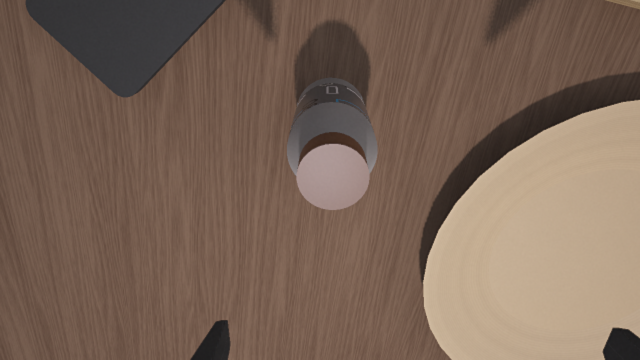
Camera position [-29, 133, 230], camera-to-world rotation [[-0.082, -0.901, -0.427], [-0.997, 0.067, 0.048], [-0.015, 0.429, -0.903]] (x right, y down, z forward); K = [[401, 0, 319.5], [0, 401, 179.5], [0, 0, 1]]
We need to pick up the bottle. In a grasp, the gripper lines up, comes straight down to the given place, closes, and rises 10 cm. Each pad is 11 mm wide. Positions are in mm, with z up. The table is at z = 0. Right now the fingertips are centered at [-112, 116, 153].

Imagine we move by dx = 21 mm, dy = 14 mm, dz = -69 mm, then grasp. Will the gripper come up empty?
No
